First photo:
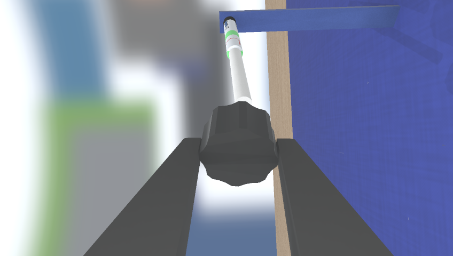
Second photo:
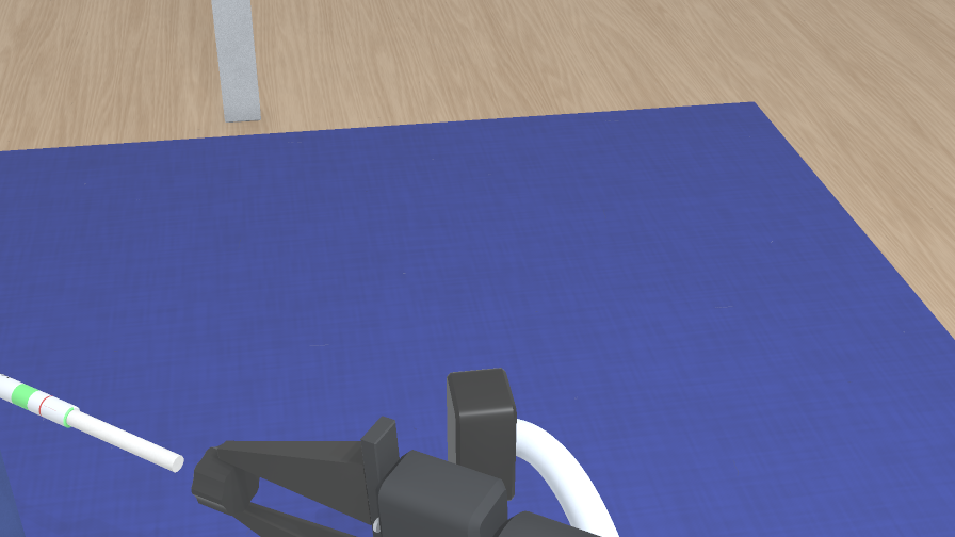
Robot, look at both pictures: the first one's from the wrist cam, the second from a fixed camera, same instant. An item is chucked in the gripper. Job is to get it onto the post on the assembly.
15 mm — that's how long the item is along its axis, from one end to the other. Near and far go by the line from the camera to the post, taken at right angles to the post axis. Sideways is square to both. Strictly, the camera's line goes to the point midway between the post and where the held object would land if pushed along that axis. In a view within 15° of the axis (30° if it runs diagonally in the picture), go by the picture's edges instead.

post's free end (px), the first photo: (243, 104)
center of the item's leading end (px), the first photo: (238, 130)
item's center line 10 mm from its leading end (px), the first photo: (238, 149)
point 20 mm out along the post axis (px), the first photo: (249, 135)
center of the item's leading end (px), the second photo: (211, 473)
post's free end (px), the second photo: (178, 464)
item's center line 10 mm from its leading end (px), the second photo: (232, 481)
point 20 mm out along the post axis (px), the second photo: (219, 482)
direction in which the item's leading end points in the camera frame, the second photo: [-0.88, -0.22, 0.42]
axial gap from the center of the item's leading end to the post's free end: 16.8 mm
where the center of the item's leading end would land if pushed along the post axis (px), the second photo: (176, 458)
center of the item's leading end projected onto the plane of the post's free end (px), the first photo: (235, 104)
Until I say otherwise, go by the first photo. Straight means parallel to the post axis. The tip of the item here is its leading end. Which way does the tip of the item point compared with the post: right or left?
Right
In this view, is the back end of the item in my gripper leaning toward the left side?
Yes
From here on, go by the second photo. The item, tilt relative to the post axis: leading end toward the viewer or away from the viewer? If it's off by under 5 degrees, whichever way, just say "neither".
neither
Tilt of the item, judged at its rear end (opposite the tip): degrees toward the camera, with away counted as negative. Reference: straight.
4°
